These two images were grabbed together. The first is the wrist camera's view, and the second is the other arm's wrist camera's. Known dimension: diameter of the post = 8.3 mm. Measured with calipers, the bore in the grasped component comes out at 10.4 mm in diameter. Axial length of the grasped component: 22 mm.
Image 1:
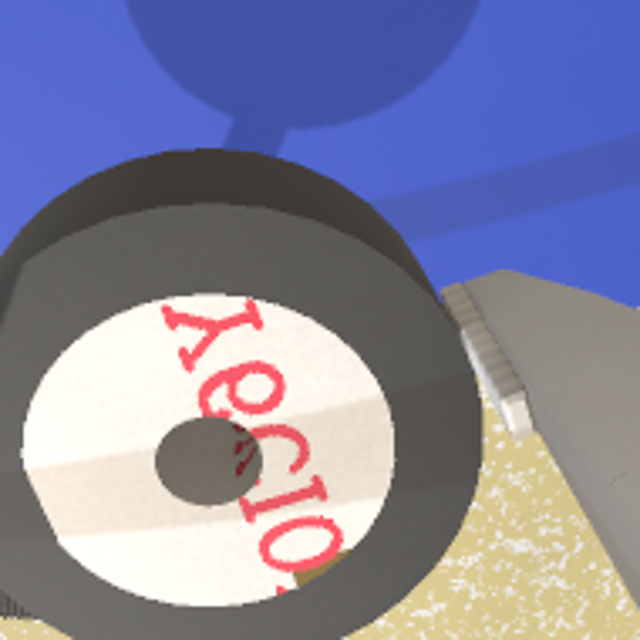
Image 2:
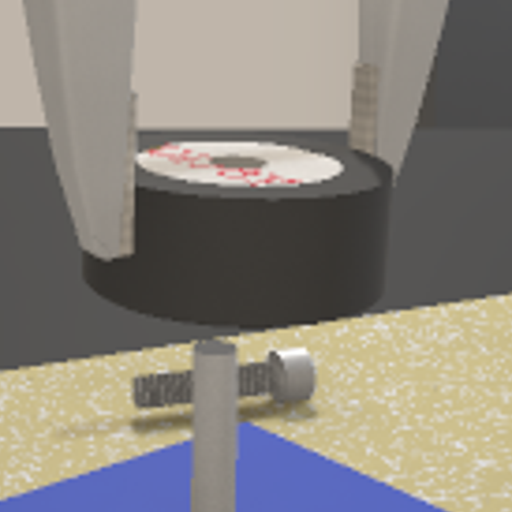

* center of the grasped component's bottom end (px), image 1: (207,370)
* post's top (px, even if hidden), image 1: (214,357)
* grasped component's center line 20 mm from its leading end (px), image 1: (208,454)
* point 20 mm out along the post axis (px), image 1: (222,430)
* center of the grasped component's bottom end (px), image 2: (232,280)
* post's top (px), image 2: (215,348)
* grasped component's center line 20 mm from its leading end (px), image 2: (238,171)
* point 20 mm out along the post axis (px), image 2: (216,242)
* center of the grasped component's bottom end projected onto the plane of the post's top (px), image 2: (231,355)
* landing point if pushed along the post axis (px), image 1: (203,323)
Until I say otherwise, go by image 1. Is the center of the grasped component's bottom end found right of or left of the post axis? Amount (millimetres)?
left, 0.9 mm
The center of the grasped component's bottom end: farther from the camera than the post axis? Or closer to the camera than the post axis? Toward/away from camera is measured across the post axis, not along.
closer
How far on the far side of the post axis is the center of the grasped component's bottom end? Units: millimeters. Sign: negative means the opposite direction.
-4.9
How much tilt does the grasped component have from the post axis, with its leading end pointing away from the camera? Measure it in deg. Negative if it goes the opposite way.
1
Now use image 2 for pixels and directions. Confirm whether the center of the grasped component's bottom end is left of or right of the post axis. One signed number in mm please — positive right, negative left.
3.1
